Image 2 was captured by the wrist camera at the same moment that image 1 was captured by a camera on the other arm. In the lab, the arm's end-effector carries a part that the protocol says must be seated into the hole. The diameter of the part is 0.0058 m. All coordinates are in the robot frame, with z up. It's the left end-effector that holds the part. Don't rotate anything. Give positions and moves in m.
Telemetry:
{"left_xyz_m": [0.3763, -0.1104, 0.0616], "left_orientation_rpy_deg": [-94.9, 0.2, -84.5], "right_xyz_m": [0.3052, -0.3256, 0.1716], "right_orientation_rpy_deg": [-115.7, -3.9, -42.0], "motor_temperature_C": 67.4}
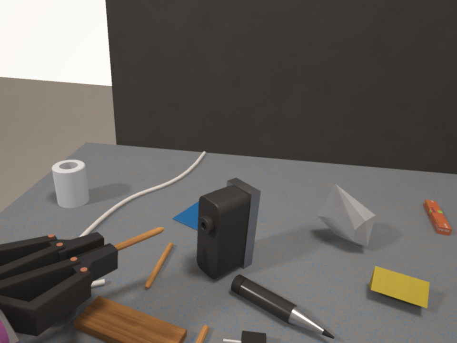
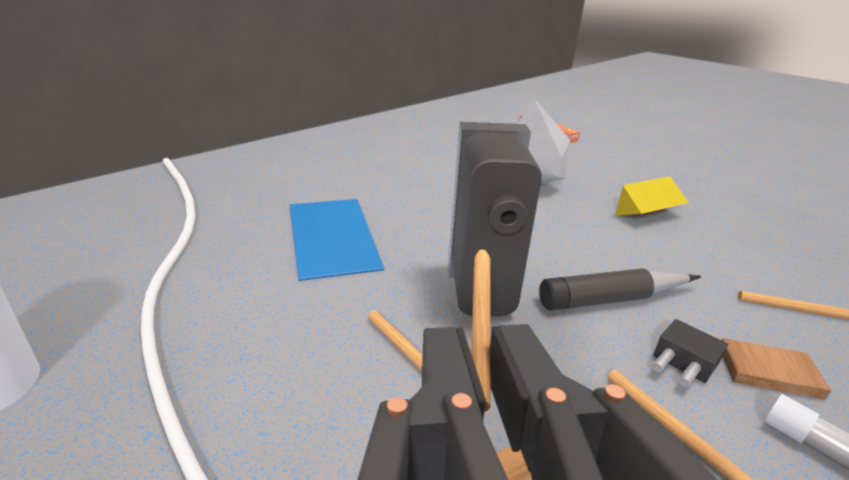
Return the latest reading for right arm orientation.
[-115.7, -3.9, -42.0]
